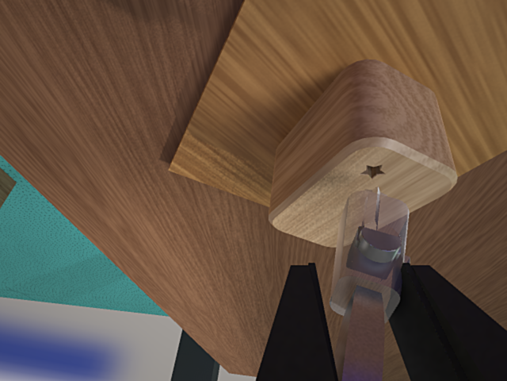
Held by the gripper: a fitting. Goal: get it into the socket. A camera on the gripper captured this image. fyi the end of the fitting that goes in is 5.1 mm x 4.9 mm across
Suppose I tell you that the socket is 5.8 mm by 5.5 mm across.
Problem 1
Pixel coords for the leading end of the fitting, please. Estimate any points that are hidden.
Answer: [374, 194]

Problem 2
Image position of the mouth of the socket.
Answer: [372, 171]

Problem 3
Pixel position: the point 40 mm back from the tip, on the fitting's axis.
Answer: [357, 351]

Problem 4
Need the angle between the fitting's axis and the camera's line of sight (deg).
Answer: 36 degrees

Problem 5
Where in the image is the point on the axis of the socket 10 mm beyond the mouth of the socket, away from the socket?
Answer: [376, 205]

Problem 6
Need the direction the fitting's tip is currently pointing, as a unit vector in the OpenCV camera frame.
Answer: [0.33, -0.58, 0.75]

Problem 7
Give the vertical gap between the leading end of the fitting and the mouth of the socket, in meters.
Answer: 0.007 m

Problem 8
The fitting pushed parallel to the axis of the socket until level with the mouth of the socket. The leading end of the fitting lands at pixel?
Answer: [372, 171]

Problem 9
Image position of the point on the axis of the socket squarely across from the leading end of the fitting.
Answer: [375, 194]

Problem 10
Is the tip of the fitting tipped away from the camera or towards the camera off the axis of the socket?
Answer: Away

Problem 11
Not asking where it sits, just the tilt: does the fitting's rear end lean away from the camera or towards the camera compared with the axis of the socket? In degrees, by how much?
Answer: Towards, 21 degrees

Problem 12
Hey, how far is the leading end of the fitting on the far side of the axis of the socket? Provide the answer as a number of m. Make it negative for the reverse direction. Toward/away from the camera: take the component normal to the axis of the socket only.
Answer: 0.000

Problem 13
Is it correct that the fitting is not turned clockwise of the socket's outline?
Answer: Yes

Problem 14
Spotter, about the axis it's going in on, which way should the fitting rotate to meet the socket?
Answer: Clockwise

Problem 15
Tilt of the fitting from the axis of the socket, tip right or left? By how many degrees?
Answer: Right, 6 degrees
